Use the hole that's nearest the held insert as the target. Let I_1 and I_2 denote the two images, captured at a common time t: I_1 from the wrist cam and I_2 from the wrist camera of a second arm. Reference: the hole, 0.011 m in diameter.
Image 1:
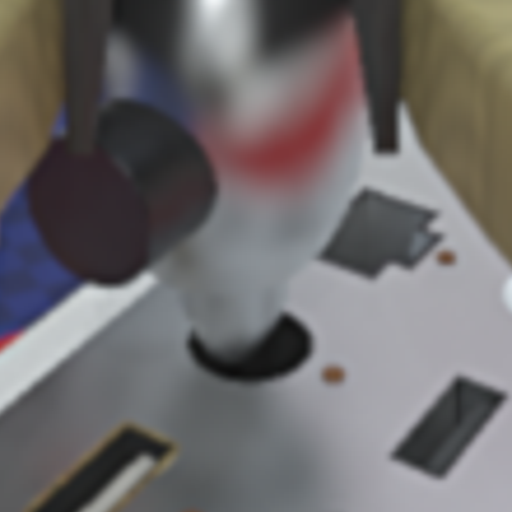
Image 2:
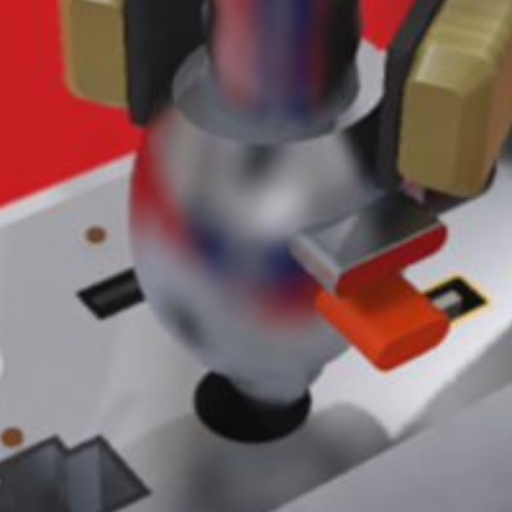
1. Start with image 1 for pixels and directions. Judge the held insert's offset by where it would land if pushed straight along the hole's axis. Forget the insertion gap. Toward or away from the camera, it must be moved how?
Away from the camera
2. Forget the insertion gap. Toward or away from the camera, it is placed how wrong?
Too much toward the camera
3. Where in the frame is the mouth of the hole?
(250, 342)
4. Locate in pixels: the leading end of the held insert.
(232, 347)
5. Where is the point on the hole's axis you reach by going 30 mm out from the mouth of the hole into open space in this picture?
(251, 19)
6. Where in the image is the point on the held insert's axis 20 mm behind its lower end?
(232, 134)
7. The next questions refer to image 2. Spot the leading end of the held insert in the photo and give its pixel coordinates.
(271, 397)
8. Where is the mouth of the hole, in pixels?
(252, 399)
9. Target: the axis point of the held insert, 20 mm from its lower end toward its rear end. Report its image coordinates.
(276, 235)
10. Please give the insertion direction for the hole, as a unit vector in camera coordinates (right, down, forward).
[-0.05, 0.71, 0.70]
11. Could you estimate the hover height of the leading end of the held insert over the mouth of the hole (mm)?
0.1
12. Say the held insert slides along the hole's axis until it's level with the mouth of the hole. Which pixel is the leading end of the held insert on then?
(271, 398)
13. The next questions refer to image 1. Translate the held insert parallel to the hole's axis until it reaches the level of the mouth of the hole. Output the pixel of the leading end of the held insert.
(232, 348)
